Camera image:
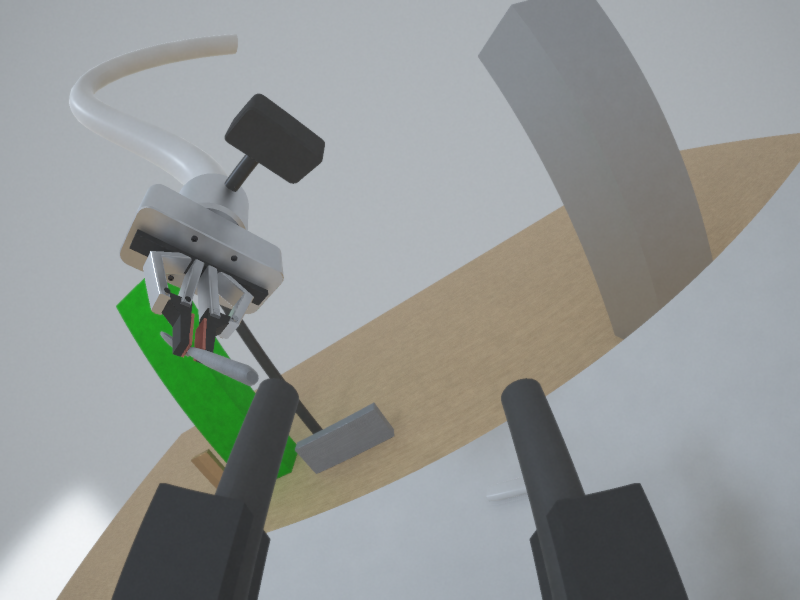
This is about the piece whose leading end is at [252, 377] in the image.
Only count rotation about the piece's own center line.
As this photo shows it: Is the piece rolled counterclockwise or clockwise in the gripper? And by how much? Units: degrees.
clockwise, 21°

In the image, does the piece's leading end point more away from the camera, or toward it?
toward

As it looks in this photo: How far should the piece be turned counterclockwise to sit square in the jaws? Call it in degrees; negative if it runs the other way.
21
